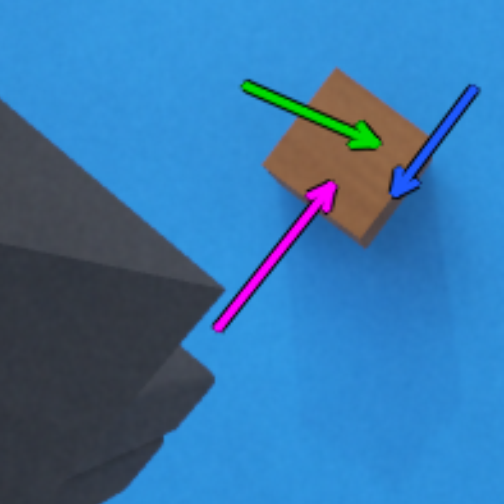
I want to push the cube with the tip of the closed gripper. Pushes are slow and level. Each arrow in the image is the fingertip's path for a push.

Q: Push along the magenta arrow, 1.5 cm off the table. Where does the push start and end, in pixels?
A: From [218, 327] to [331, 186]

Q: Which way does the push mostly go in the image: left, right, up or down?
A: up

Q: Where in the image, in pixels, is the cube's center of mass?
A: [351, 163]

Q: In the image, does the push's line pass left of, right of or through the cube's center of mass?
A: Through it

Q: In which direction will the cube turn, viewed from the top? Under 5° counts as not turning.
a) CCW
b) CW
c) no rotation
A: c
